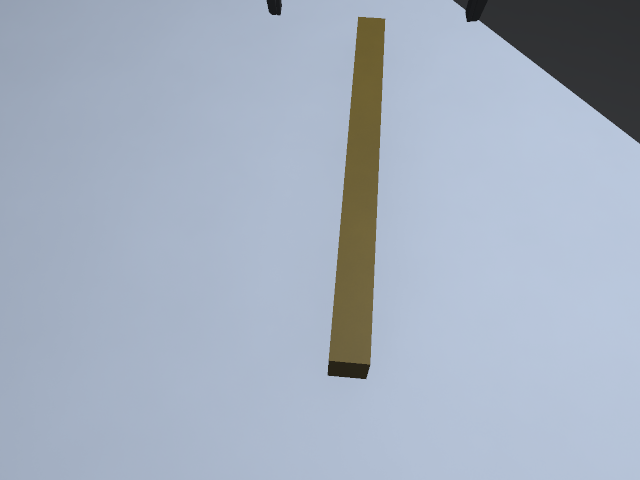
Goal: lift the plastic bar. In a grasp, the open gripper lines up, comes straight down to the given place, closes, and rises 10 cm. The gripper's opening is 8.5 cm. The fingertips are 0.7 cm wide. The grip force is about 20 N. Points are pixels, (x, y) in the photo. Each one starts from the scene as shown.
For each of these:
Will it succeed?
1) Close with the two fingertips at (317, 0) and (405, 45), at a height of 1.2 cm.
No.
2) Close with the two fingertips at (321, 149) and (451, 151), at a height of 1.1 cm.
Yes.
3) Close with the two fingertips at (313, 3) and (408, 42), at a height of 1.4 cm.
No.
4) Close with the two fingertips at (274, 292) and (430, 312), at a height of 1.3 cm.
Yes.
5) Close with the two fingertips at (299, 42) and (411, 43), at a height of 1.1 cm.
Yes.
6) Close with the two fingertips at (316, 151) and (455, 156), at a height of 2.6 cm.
No.
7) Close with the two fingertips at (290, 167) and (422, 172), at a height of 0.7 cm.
Yes.
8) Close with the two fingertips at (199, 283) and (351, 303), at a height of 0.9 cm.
No.
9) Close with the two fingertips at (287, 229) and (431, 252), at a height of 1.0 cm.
Yes.
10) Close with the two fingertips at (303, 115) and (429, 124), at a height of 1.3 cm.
Yes.
